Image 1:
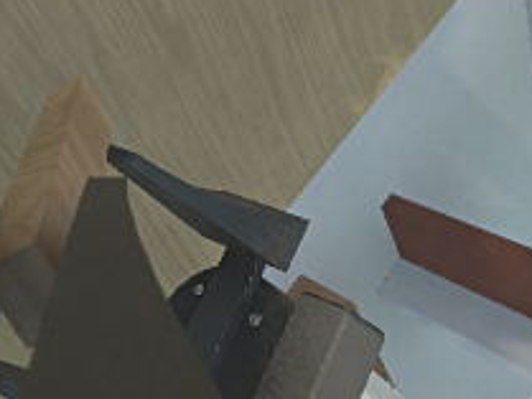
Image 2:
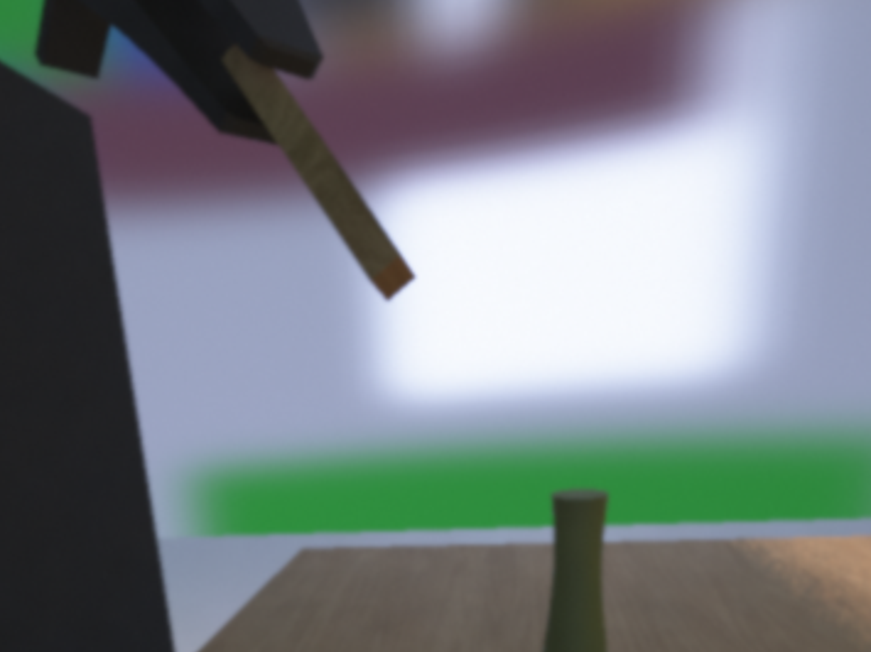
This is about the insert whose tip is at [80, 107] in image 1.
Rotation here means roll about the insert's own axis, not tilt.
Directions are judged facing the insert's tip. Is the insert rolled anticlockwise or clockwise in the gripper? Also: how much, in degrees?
28 deg clockwise
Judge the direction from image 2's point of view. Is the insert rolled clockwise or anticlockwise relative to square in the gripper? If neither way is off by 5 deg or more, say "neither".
Clockwise
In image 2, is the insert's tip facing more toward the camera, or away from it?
Toward
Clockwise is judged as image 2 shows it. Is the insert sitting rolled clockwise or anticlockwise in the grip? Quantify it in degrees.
28 deg clockwise
